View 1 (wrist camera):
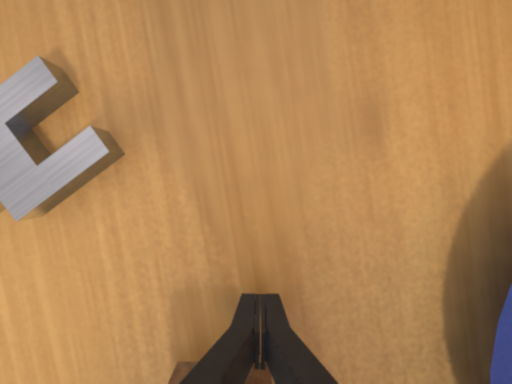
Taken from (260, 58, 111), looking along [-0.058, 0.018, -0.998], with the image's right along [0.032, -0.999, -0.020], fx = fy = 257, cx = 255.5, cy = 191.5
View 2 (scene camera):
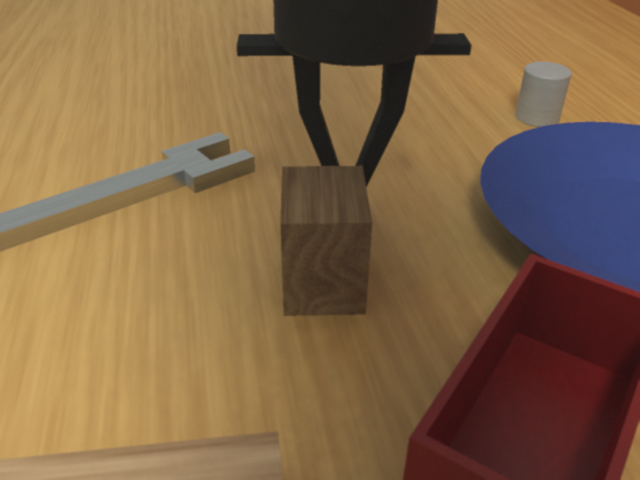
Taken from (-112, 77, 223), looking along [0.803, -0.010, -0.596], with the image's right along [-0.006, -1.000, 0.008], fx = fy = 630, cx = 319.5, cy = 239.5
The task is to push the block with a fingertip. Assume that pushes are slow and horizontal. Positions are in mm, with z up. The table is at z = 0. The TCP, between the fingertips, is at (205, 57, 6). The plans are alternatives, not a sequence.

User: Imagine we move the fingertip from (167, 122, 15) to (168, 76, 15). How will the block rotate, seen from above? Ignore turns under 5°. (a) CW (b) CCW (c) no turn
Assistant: a

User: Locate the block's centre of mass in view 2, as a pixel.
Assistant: (323, 239)

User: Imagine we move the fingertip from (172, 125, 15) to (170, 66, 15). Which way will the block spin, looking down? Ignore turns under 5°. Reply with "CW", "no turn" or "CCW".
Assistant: CW

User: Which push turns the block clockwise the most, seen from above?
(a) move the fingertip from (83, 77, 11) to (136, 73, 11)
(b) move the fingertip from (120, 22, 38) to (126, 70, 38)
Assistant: (b)

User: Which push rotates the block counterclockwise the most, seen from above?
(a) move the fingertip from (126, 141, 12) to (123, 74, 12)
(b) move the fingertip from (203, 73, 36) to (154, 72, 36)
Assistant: (a)
